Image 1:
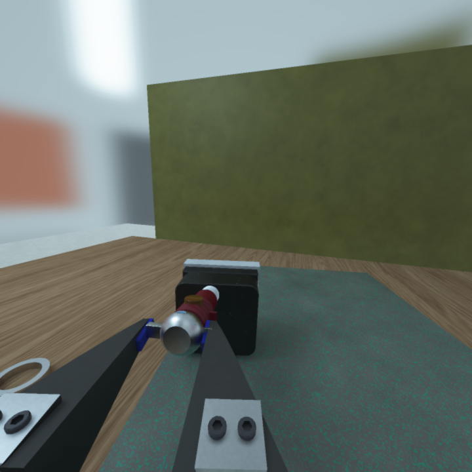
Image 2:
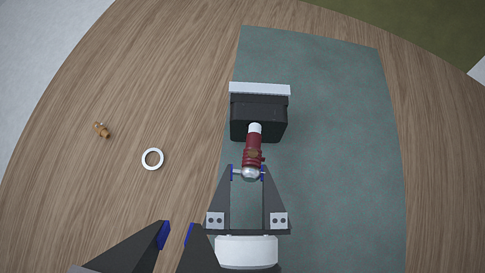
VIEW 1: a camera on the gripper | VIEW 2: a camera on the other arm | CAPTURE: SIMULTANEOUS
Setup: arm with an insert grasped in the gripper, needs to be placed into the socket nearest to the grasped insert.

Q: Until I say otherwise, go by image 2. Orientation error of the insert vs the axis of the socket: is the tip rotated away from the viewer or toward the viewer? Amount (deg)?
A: Away, 10°
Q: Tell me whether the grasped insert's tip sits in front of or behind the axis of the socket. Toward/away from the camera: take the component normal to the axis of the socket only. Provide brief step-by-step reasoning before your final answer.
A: Image 2: tip at (255, 126), socket at (251, 126)
Image 1: tip at (210, 294), socket at (206, 301)
Let g be the gap along the axis, d the offset away from image 2's camera, and s the offset to the right in image 2
s ≈ 4.3 mm
In image 2 it looks -0.1 mm out along the axis: 0.9 g + 0.44 d = -0.1
In image 1 it looks -5.7 mm out along the axis: 0.51 g + 0.8 d - 0.31 s = -5.7
Solving: g = 3.7 mm, d = -7.8 mm
=> In front
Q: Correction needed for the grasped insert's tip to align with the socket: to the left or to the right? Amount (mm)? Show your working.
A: Tip at (255, 126), socket at (251, 126)
Gap along the axis ≈ 3.7 mm
Pushed straight in, it lands at (255, 123)
Its miss has a component of 3.6 px to the right
Scale that way ≈ 0.84 px/mm
Offset = 3.6 / 0.84 = 4.3 mm
=> Left, 4.3 mm
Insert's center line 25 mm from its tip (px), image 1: (201, 306)
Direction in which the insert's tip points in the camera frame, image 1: [0.10, -0.06, 0.99]
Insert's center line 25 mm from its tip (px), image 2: (253, 144)
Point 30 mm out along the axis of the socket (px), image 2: (251, 149)
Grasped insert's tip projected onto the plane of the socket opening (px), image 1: (211, 292)
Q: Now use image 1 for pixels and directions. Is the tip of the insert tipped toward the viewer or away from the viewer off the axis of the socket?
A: Away
